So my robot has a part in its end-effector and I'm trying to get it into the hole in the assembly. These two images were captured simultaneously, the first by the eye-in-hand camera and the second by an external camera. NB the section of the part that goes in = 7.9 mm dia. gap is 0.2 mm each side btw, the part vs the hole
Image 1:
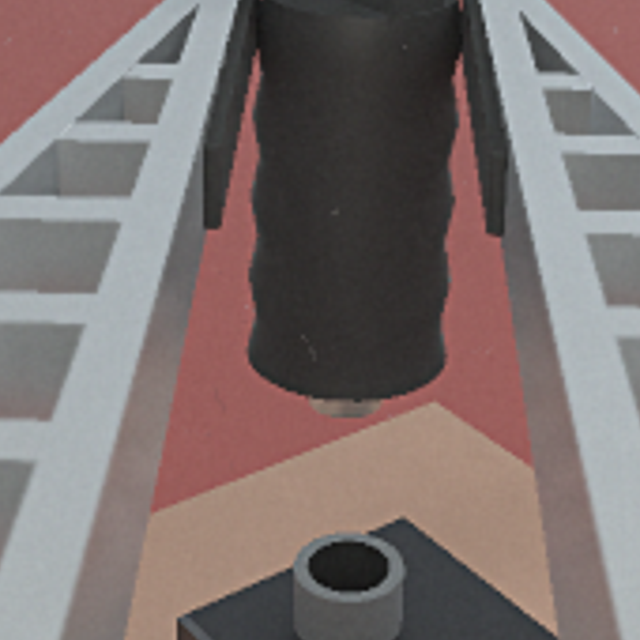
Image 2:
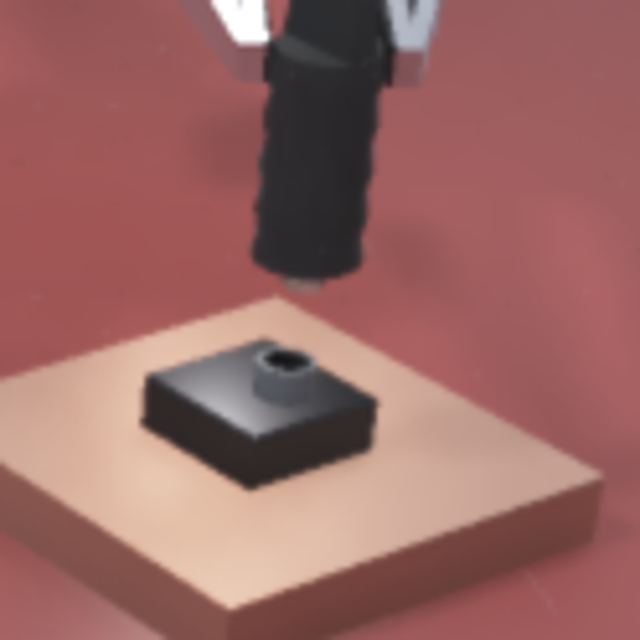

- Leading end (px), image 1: (345,399)
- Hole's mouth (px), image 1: (348,566)
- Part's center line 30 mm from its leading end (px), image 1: (355,115)
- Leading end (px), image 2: (303,283)
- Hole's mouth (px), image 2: (287,360)
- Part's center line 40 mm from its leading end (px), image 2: (328,58)
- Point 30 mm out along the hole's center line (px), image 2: (305,198)
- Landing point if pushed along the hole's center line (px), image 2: (293,370)
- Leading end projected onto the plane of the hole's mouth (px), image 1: (341,540)
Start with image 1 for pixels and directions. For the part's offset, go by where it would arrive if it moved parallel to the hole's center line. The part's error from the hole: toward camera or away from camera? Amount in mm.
Away from camera, 4.1 mm.
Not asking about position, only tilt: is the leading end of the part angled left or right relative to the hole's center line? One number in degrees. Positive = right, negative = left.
0
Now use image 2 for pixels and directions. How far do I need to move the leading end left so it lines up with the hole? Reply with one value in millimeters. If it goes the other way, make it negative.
1.3
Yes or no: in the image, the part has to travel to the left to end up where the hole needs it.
Yes
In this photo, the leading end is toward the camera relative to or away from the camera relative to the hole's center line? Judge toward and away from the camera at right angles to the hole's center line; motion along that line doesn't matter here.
Toward
